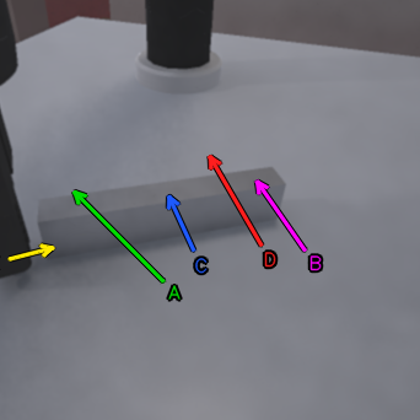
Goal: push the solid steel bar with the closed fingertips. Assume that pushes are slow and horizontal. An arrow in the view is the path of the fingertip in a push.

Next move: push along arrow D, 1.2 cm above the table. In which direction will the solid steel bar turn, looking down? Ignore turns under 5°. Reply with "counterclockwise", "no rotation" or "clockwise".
counterclockwise
